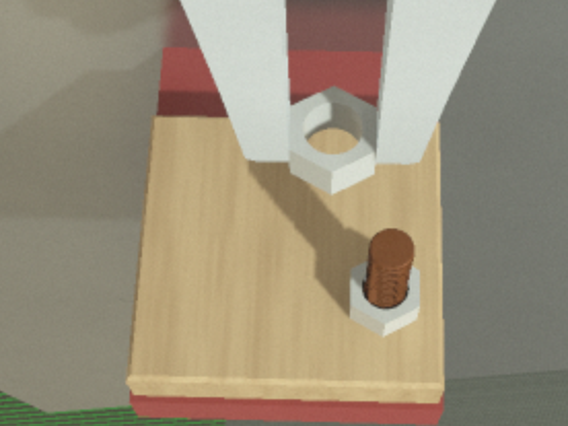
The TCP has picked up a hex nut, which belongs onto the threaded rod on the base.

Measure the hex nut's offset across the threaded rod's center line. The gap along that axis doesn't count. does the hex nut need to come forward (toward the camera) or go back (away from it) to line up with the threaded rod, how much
forward, 5.7 mm
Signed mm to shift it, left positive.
-11.2 mm
